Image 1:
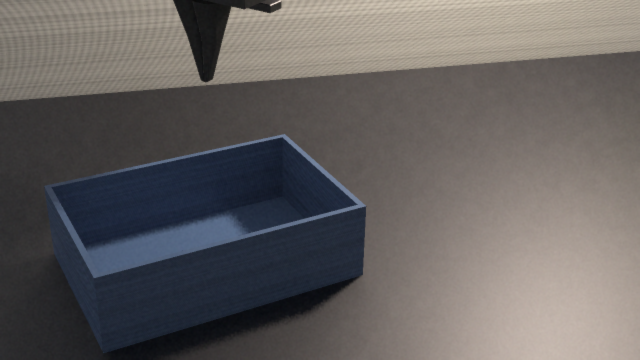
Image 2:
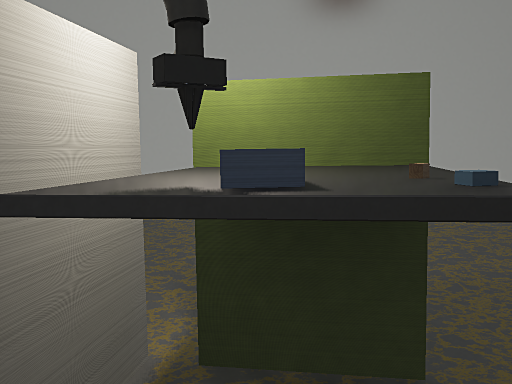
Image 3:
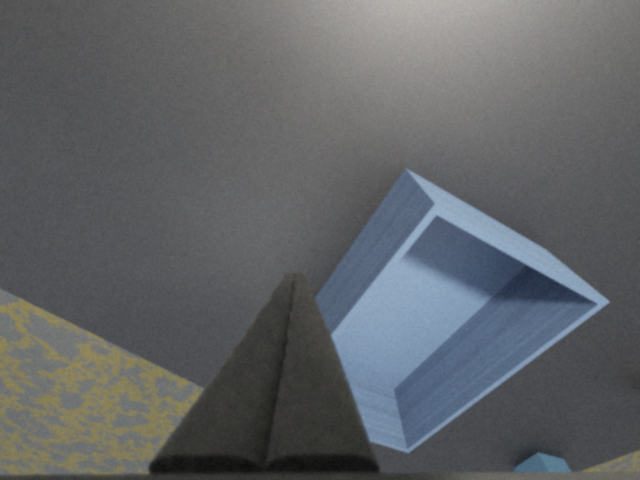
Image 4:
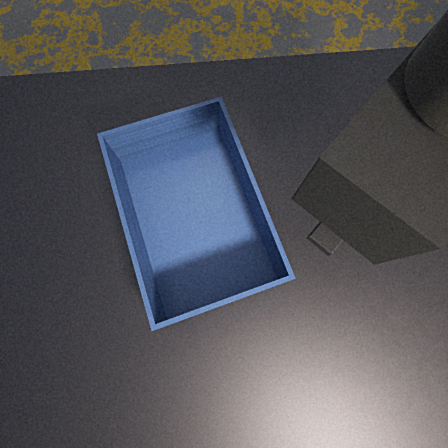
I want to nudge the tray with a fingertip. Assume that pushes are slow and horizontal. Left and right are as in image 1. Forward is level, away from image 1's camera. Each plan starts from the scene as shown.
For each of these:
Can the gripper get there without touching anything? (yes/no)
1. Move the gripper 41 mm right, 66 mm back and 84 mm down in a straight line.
no
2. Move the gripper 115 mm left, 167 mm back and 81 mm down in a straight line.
no
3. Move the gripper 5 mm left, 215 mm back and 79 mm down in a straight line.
no
